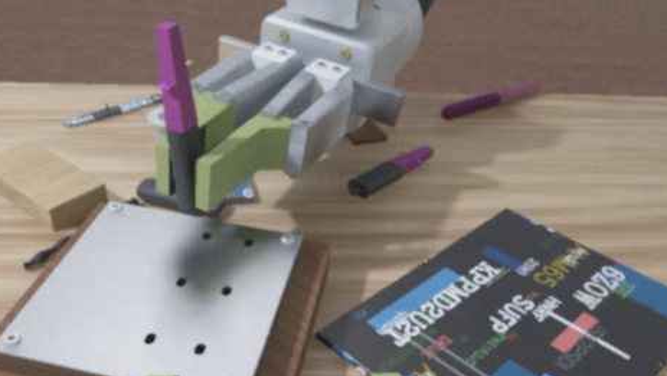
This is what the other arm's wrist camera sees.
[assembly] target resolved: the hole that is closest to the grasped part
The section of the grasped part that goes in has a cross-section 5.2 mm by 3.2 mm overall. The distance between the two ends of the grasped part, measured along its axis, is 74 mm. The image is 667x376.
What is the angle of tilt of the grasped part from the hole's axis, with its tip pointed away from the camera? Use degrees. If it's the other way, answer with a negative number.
-3
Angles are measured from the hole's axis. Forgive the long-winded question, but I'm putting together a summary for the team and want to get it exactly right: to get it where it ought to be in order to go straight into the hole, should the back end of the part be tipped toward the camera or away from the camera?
Toward
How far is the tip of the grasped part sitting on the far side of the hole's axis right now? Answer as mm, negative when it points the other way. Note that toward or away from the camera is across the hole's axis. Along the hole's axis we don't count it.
2
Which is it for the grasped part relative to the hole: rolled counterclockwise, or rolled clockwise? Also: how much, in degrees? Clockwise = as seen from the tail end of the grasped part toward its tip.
Unclear from this view: somewhere between 46° clockwise and 1° counterclockwise. I'd look again from closer, or from another side.
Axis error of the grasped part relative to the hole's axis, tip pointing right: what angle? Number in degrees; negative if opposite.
5
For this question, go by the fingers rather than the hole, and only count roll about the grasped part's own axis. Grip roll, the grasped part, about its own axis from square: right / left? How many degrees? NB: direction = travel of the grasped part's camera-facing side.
Can't tell exactly from this view: probably between 31° left and 16° right. A closer look or another angle would help.
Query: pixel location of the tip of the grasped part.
(195, 214)
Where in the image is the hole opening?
(207, 235)
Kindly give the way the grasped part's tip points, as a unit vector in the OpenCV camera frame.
[0.06, 0.76, 0.65]
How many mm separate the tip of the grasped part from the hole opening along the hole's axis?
10 mm
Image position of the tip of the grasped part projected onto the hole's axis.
(206, 216)
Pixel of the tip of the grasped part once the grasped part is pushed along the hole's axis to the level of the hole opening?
(196, 233)
